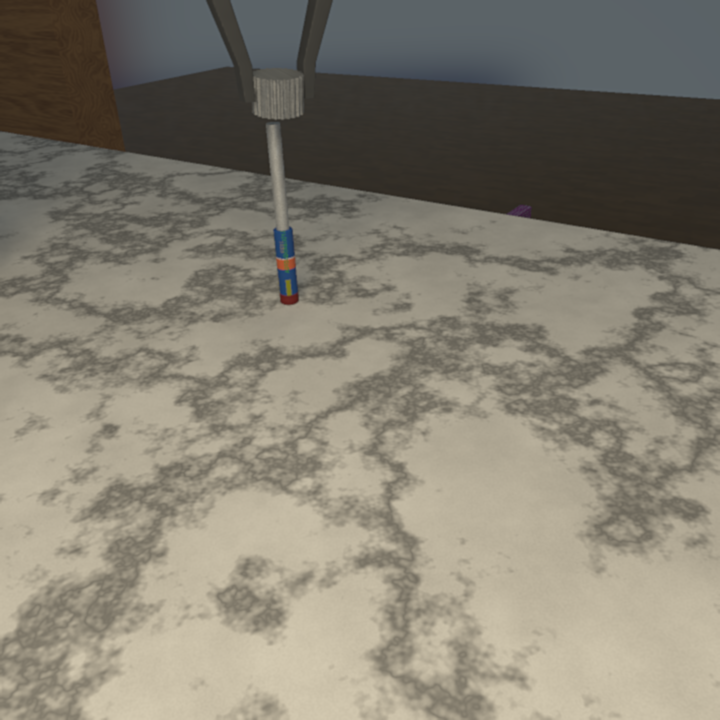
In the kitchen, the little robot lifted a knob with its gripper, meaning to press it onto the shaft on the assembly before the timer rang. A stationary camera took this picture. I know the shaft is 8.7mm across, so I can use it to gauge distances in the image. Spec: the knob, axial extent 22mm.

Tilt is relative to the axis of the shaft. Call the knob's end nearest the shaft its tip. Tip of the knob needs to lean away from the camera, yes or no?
No

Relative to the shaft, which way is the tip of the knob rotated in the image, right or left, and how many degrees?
Left, 3 degrees

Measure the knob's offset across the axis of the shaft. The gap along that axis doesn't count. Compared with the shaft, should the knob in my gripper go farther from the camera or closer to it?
It should go farther from the camera.

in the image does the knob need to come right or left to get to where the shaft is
left
